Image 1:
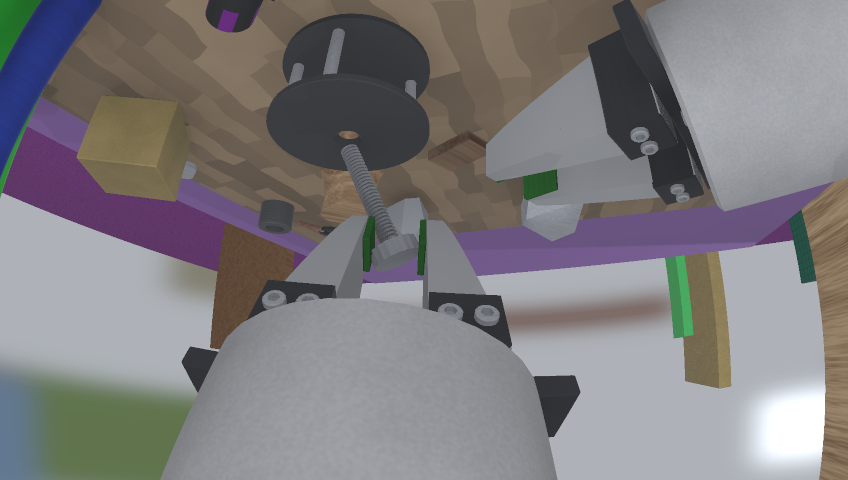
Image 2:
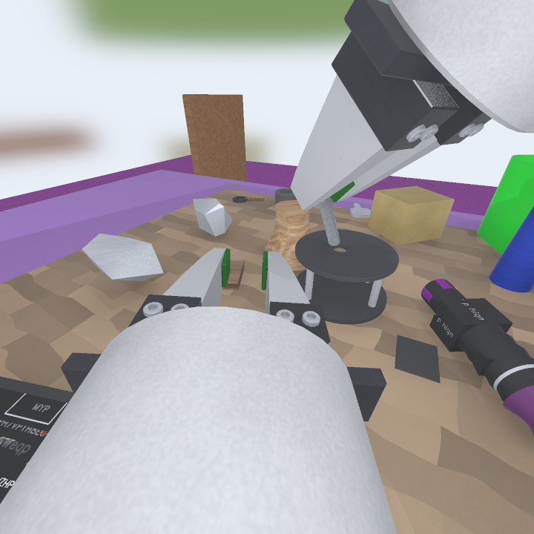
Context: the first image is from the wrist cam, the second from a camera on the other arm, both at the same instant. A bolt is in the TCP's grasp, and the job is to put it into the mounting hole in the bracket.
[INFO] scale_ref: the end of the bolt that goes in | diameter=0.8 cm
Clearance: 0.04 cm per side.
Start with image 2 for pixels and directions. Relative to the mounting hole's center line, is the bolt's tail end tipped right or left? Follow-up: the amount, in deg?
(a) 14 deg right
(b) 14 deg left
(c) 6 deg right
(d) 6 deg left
b
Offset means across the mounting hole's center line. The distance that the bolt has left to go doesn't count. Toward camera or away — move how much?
4 mm toward the camera.
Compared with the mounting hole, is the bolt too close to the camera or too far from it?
Too far
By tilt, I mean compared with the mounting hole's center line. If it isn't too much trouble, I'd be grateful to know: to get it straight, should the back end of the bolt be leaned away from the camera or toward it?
Away
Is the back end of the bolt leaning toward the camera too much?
Yes
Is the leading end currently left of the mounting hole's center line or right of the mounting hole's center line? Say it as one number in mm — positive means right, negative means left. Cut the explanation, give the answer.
-5
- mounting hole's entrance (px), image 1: (348, 139)
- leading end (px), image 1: (349, 149)
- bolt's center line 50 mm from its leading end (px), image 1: (394, 251)
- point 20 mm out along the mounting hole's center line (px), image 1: (343, 181)
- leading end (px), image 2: (334, 242)
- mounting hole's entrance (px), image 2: (340, 247)
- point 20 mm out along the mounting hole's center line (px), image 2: (344, 220)
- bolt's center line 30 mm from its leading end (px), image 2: (326, 209)
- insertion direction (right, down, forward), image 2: [0.01, 0.84, 0.54]
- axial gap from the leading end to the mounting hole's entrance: 2 mm
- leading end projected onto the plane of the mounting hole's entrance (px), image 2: (334, 244)
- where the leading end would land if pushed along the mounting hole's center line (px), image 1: (349, 146)
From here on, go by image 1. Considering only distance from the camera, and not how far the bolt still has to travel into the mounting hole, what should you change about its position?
Move it closer to the camera
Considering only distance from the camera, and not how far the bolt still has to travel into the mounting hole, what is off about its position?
It is too far from the camera
